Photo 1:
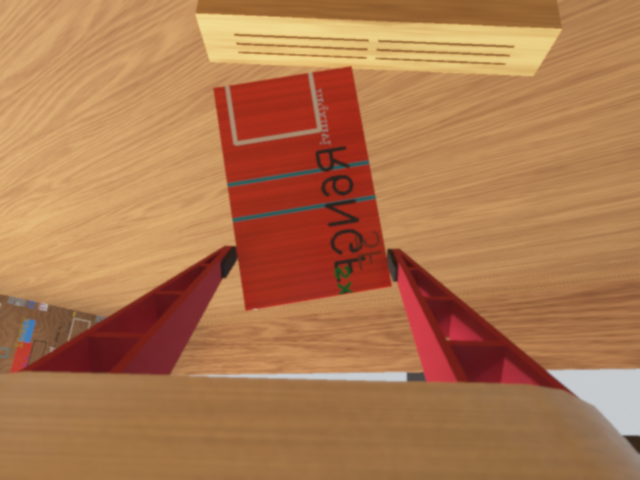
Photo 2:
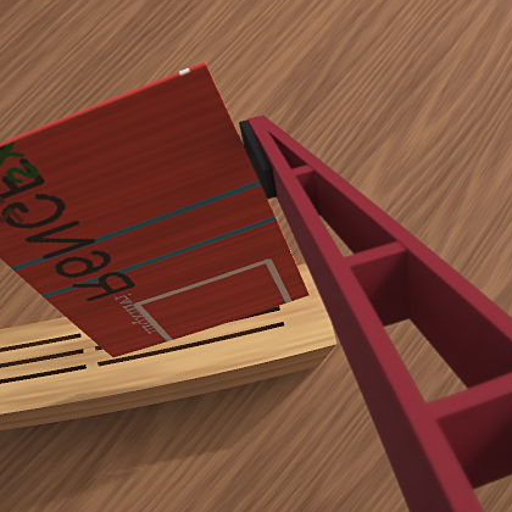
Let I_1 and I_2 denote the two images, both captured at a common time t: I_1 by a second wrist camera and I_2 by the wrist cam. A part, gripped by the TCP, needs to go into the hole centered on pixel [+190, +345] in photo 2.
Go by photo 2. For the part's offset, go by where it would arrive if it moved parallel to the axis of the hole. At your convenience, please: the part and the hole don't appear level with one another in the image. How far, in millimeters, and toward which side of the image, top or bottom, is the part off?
Toward the top, 1 mm
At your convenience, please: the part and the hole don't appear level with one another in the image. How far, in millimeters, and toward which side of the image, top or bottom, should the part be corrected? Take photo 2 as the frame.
Toward the bottom, 1 mm
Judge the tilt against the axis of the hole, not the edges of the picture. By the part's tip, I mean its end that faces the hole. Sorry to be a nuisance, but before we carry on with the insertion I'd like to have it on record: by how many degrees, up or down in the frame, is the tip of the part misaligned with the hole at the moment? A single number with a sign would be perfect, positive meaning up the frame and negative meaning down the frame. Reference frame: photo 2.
-12°
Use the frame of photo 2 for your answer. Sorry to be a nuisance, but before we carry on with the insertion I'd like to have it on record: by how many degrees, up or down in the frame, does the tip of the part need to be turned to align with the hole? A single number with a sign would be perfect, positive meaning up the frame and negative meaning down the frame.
+12°
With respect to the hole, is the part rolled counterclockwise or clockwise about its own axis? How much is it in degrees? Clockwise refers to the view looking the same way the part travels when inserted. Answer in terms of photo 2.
Counterclockwise, 1°
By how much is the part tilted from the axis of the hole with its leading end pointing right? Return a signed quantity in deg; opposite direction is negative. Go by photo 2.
15
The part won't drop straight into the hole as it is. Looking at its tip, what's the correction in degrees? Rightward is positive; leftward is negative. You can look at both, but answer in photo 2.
-15°
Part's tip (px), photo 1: [282, 77]
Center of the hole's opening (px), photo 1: [301, 37]
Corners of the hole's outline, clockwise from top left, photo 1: [236, 33], [366, 39], [366, 41], [236, 36]
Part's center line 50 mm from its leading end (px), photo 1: [303, 202]
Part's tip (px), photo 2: [208, 327]
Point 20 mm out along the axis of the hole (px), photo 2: [186, 332]
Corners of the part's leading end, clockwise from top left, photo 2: [117, 353], [303, 294], [304, 297], [118, 356]
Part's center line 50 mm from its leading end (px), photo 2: [134, 232]
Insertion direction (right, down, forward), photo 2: [0.13, 0.44, 0.89]
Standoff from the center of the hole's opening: 20 mm
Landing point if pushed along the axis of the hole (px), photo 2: [211, 341]
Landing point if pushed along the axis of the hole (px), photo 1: [286, 36]
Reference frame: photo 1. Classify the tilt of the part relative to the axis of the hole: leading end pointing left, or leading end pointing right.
Left
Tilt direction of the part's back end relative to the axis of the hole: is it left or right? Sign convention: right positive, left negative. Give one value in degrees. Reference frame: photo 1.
14
